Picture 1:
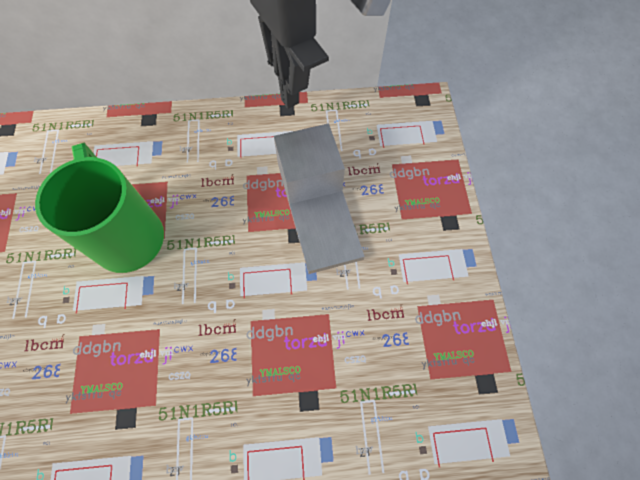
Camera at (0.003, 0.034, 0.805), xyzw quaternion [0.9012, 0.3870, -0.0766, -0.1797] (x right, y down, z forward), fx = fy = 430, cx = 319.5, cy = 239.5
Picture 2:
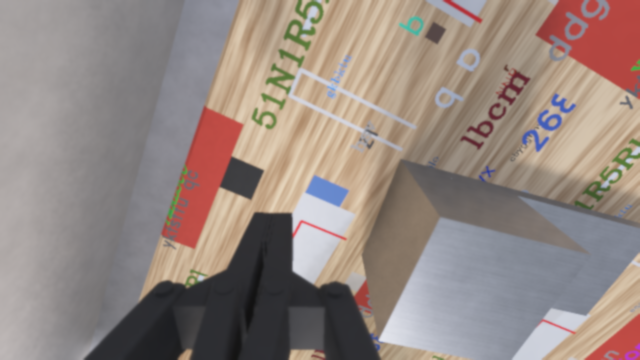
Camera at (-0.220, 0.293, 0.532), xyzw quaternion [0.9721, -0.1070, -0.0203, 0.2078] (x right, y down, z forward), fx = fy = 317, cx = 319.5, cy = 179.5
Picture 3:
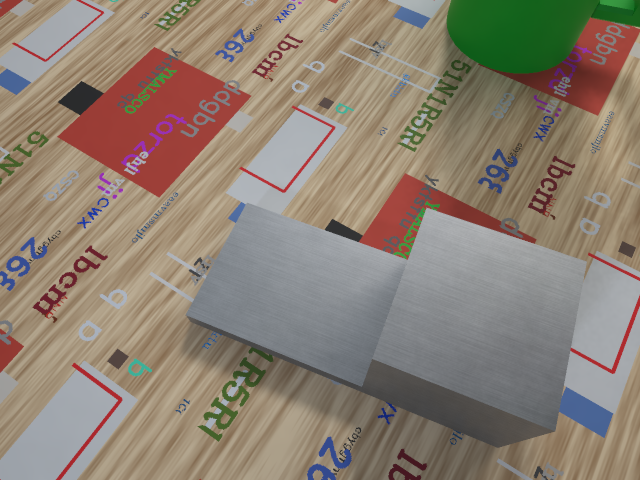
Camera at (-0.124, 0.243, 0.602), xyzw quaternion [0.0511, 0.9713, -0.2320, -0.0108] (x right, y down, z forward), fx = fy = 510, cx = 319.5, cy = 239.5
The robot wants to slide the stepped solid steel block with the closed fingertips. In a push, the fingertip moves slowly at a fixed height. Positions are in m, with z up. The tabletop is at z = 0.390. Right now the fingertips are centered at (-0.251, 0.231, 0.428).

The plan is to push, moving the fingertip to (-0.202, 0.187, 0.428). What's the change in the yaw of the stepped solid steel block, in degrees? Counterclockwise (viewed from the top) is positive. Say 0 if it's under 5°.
14
